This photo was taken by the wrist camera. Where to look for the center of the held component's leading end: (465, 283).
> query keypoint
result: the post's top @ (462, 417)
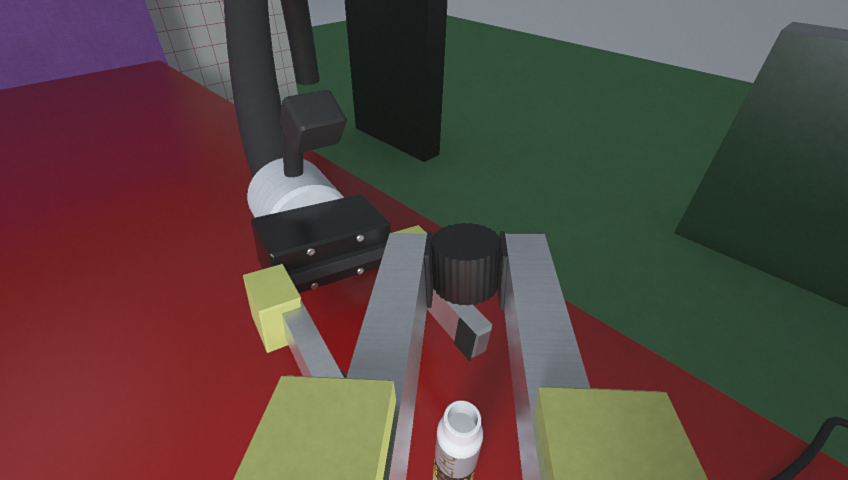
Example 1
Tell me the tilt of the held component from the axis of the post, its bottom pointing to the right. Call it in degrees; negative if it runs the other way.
5
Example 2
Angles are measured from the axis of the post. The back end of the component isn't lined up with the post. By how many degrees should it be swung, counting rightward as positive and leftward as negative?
+5°
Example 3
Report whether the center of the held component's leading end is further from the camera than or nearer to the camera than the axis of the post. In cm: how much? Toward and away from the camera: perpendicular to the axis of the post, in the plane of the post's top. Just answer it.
0.43 cm further
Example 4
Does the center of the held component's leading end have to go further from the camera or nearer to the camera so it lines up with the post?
Nearer
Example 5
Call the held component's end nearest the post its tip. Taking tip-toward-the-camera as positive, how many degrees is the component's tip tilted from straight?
6 degrees
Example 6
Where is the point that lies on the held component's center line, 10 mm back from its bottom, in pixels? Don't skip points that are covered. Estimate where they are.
(465, 260)
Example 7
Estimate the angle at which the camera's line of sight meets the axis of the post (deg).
28
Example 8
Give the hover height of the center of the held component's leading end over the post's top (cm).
8.26
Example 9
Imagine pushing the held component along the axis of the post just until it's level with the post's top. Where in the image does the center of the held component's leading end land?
(449, 406)
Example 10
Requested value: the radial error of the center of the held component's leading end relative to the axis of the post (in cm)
0.79
